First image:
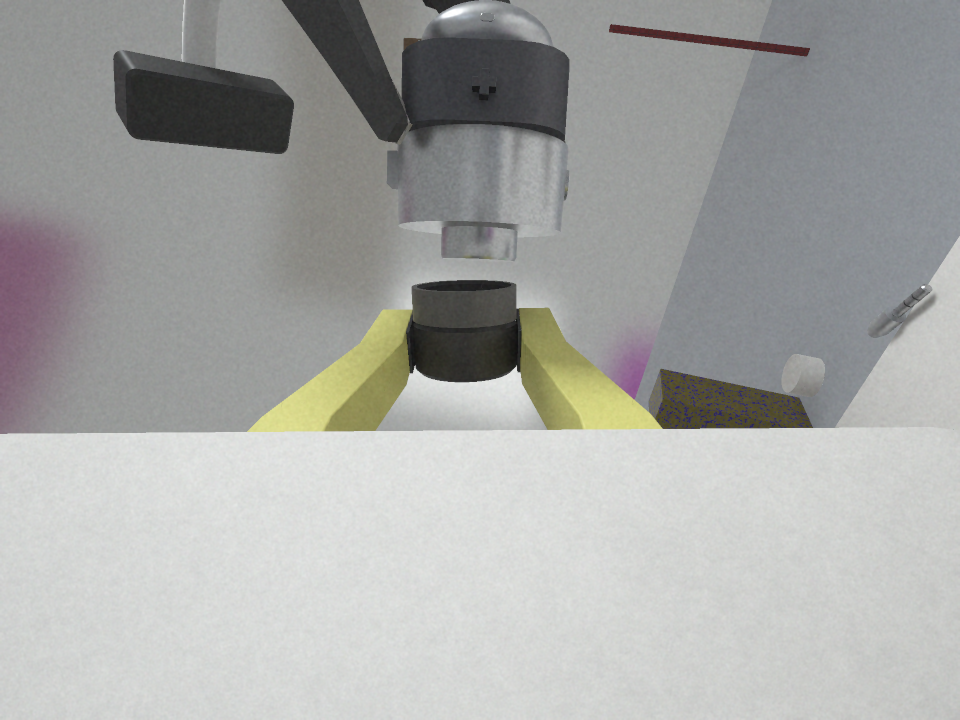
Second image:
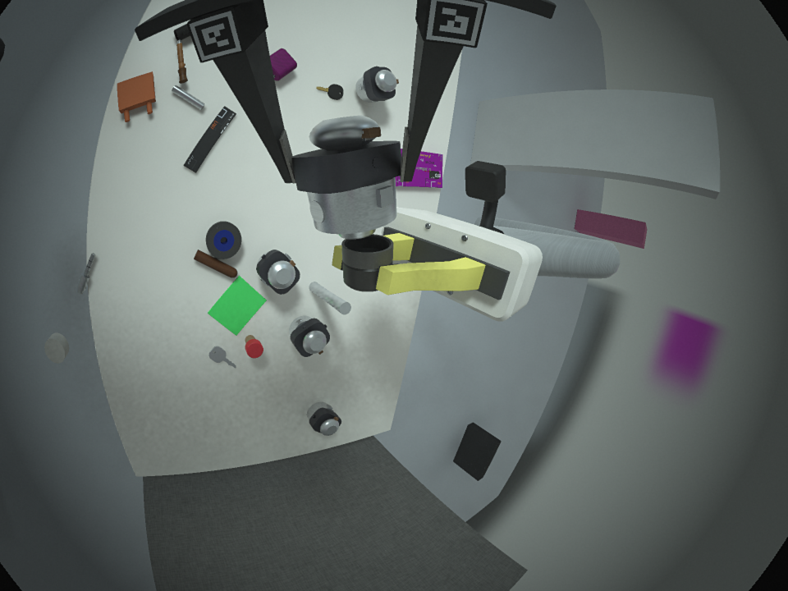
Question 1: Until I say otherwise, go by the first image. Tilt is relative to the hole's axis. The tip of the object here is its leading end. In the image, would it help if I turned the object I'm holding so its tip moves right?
Yes

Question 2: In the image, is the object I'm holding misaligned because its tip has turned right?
No

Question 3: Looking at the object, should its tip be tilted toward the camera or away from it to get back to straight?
away

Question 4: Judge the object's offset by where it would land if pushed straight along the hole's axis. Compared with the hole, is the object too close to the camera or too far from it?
Too far

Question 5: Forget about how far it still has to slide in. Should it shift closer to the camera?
Yes

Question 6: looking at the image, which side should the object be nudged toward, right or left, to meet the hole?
left

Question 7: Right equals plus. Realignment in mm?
-4.1 mm

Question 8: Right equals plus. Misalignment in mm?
4.1 mm
